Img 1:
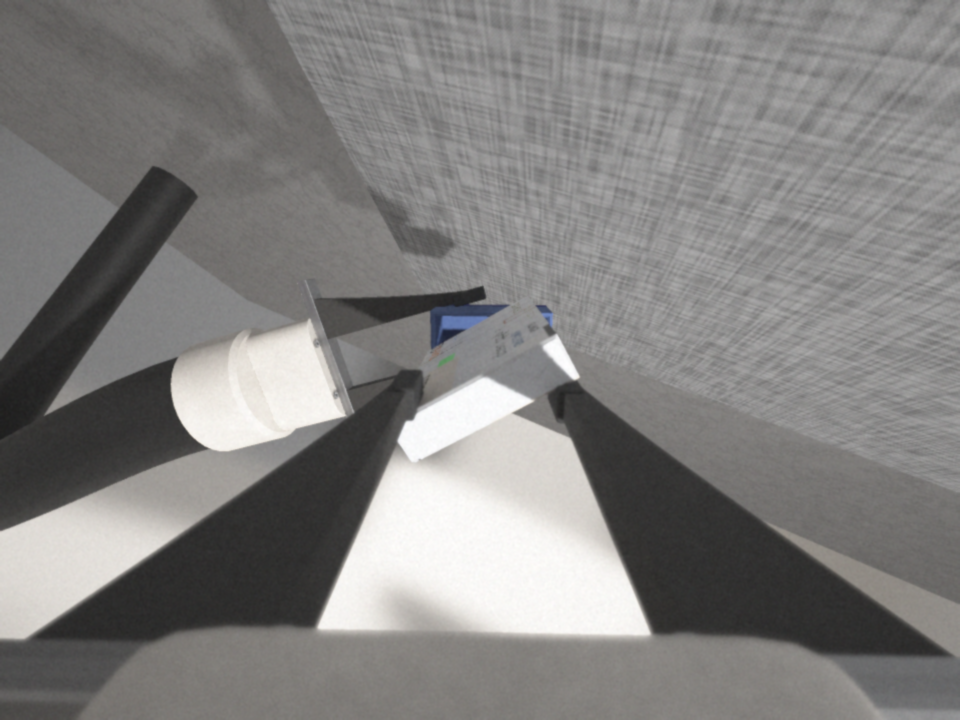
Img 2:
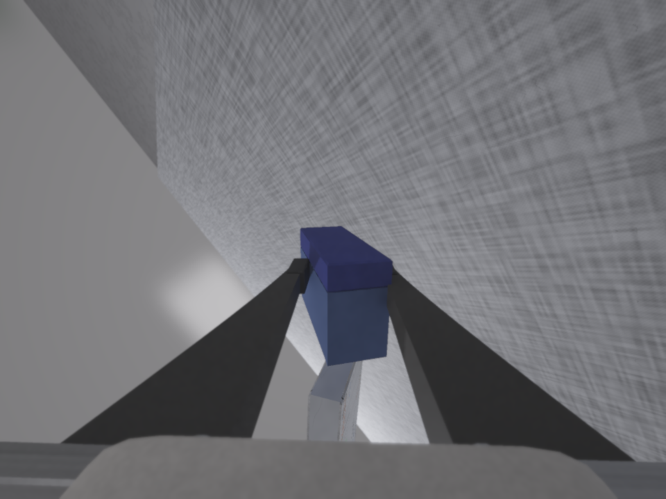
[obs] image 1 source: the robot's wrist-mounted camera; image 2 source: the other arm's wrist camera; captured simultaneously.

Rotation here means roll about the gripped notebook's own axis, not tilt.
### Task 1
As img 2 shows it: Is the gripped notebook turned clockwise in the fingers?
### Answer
yes

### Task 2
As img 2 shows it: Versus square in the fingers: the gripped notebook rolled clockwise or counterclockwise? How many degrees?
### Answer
30° clockwise

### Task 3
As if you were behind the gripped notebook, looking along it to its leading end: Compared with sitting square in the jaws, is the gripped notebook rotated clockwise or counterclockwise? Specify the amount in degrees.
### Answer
30° counterclockwise
